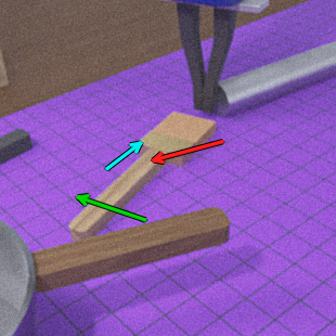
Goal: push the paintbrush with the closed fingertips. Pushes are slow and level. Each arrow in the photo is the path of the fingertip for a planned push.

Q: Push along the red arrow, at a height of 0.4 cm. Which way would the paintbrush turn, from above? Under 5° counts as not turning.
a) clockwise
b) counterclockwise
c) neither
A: b
